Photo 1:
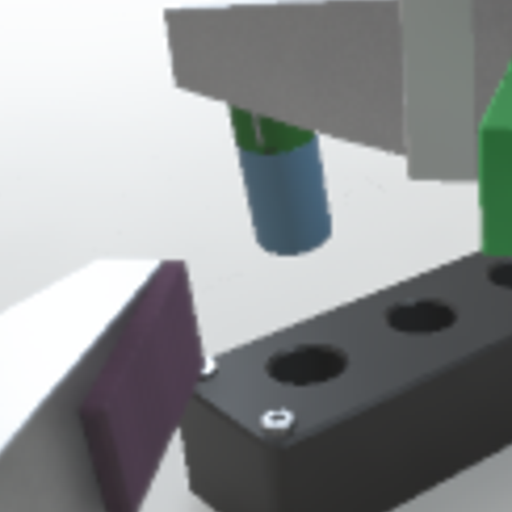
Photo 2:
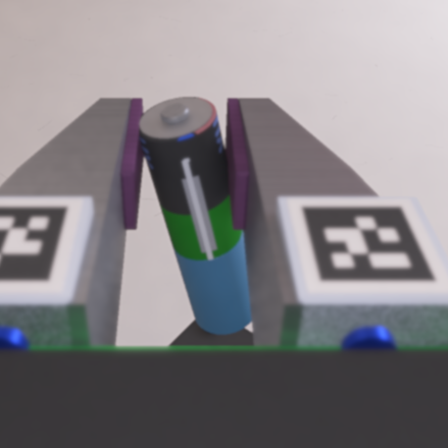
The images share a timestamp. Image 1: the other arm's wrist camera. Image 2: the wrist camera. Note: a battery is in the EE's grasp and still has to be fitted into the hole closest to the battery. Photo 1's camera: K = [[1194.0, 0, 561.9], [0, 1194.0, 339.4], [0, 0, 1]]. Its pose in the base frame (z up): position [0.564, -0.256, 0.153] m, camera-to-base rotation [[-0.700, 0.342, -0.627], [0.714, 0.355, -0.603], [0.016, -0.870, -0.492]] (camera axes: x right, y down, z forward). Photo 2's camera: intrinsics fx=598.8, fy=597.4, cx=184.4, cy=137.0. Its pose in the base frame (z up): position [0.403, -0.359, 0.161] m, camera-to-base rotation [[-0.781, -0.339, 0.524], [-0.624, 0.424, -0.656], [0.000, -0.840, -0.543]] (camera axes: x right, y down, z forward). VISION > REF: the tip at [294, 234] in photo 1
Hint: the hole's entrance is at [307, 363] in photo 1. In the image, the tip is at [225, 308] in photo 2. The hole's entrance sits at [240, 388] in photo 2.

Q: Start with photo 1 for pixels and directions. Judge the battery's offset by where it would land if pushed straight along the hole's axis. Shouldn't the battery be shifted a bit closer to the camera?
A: No

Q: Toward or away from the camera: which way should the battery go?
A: Away from the camera

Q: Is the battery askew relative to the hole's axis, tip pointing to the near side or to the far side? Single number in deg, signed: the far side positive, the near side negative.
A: 11.6

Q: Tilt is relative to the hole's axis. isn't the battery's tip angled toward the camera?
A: no

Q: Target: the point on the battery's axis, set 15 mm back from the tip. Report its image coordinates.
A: [282, 166]

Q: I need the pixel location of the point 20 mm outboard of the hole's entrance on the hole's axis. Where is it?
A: [298, 276]

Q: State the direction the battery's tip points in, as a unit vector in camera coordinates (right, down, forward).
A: [0.00, 0.75, 0.66]

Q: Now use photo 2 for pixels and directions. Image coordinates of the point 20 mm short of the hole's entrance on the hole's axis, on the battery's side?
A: [245, 335]

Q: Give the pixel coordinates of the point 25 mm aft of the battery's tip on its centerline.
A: [203, 223]

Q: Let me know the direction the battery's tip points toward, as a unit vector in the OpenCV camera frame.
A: [0.21, 0.82, 0.54]

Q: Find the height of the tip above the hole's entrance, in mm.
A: 31.3 mm

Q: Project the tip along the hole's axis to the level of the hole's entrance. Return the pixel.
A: [221, 395]

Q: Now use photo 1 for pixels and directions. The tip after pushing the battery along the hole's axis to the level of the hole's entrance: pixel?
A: [309, 376]

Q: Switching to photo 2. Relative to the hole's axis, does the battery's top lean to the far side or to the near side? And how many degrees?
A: near side, 1.9°
